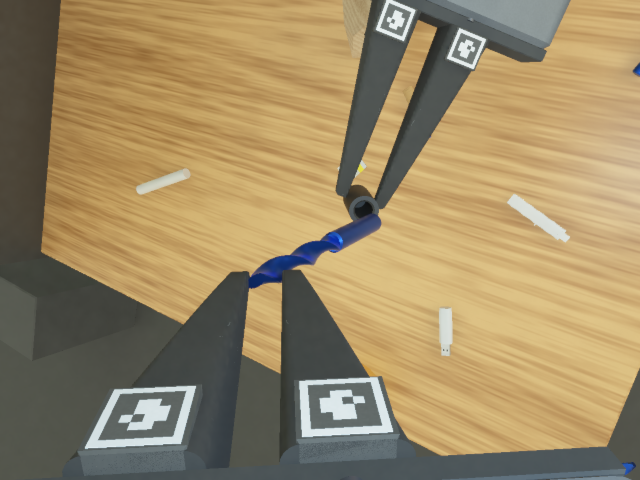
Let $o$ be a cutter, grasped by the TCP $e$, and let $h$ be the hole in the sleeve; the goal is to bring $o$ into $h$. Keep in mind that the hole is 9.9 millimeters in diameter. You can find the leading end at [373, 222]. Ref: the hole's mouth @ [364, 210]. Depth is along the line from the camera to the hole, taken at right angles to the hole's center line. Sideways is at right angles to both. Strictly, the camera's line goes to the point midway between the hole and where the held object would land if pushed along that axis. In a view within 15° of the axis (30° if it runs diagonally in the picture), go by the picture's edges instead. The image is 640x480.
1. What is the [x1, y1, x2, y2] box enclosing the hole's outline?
[355, 201, 373, 219]
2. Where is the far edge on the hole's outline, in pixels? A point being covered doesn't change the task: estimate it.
[368, 218]
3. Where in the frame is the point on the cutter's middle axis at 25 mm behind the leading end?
[353, 232]
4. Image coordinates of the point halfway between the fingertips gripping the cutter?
[266, 275]
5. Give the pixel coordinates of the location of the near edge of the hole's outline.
[359, 203]
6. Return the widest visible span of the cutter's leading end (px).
15
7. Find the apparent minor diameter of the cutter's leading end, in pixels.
13
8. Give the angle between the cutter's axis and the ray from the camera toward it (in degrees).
25
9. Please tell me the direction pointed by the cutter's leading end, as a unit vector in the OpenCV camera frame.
[0.48, -0.22, 0.85]
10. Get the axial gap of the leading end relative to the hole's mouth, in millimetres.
13.2
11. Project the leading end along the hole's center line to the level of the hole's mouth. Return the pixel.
[369, 215]
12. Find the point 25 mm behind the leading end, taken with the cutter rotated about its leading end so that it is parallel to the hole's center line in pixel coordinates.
[382, 236]
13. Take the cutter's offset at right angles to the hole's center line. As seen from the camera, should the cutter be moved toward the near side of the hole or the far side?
near
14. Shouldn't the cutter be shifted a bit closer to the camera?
Yes
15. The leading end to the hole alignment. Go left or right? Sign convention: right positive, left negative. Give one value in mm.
-1.1
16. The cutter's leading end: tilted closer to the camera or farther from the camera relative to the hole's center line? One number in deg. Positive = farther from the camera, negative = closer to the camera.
21
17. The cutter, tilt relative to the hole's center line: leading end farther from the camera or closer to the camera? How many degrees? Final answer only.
21 degrees farther
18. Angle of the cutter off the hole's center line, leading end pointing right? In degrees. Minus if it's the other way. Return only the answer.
26
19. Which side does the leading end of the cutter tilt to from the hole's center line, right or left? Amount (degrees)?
26 degrees right
